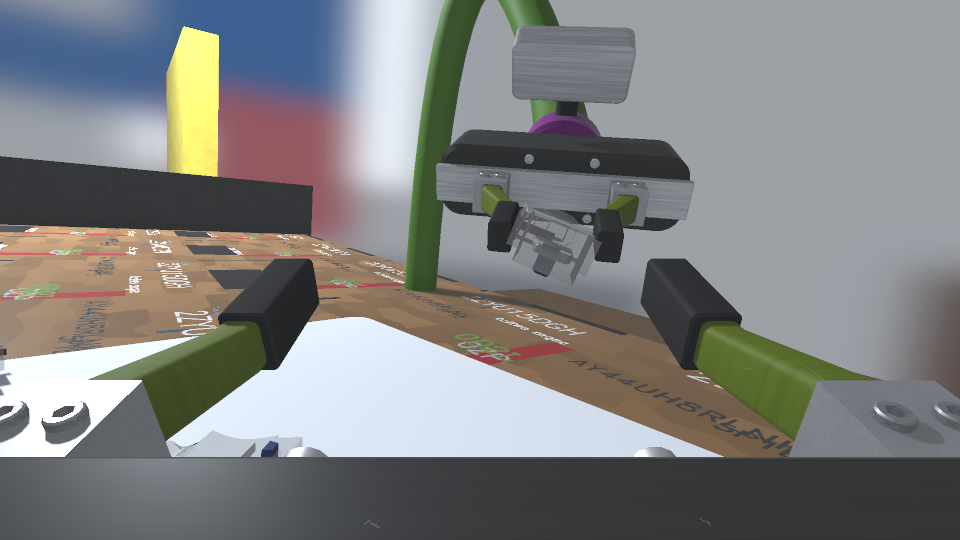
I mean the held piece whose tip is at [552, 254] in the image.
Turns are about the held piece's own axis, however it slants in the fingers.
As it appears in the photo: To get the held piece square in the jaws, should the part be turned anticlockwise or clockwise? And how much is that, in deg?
anticlockwise, 18°
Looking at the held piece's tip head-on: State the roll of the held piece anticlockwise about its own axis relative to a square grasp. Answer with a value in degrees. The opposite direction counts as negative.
-18
